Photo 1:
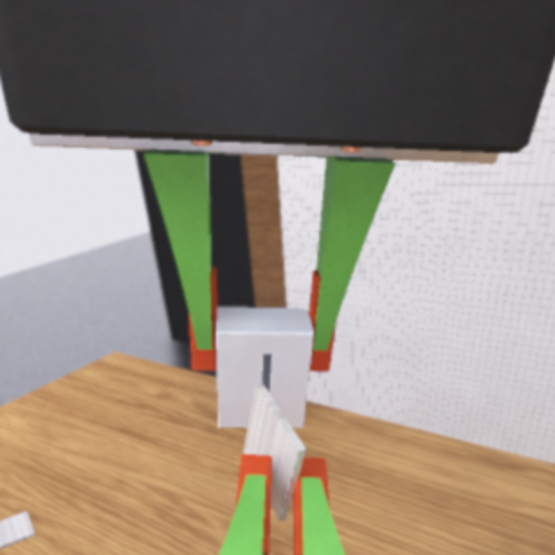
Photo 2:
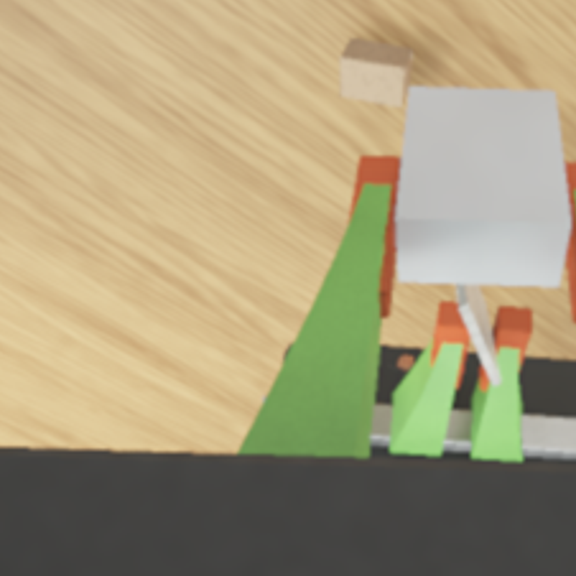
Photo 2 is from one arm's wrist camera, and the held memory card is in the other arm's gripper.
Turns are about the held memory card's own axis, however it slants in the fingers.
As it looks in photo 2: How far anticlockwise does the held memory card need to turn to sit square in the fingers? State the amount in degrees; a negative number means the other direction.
-8
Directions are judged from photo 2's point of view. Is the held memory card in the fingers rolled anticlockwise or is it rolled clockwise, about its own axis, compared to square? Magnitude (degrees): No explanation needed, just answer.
anticlockwise, 8°
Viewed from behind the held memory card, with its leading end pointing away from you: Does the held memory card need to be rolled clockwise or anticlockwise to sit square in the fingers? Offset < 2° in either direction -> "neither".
anticlockwise
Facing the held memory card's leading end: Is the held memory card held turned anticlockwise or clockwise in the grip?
anticlockwise
